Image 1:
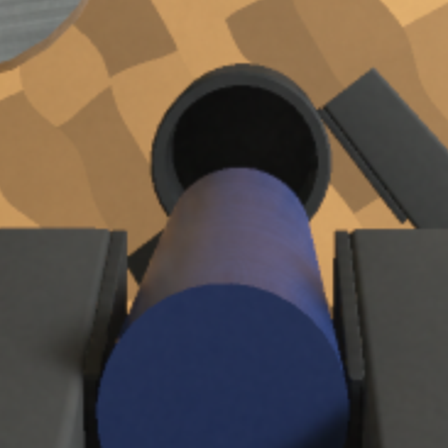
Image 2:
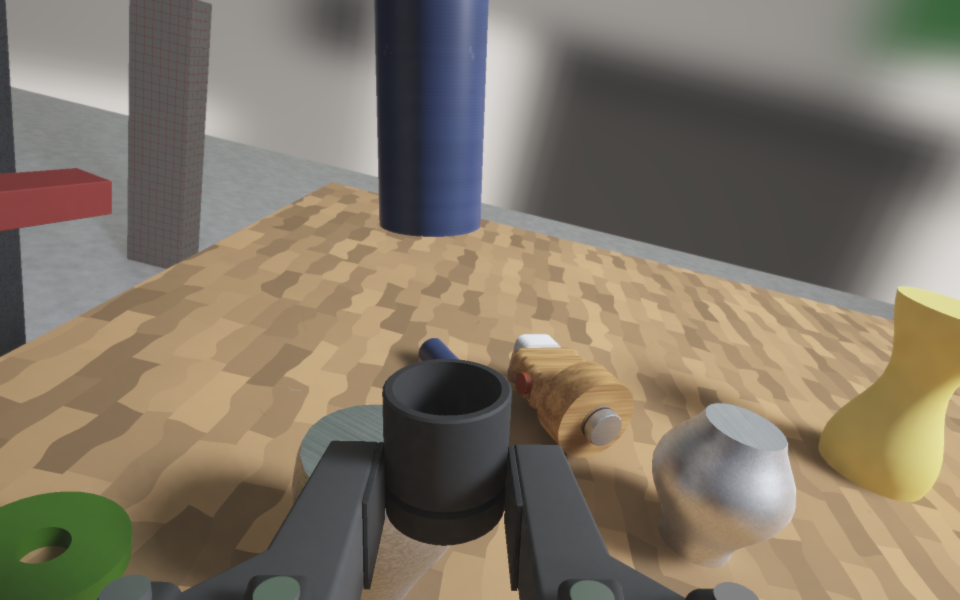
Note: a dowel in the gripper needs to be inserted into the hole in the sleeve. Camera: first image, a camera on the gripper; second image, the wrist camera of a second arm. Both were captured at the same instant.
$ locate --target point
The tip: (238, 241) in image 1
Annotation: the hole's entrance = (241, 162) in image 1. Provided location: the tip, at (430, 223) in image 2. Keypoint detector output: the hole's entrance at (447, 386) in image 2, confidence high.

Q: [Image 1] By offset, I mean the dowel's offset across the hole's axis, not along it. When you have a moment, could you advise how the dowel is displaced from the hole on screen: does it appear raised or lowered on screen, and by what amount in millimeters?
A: Lowered, 4.6 mm
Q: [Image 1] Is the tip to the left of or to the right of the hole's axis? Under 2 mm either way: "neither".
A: neither
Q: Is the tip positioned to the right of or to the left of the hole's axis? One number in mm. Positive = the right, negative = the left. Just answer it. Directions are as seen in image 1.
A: 0.1
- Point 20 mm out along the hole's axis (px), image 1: (238, 183)
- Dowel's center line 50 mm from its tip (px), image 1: (226, 371)
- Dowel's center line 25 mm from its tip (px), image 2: (431, 25)
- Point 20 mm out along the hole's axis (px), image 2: (449, 267)
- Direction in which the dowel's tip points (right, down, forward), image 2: [-0.04, 0.93, 0.35]
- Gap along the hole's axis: 27.4 mm
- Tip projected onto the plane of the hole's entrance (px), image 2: (429, 397)
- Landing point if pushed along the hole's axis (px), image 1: (241, 203)
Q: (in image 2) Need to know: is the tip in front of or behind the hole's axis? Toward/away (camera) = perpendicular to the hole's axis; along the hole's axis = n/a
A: In front
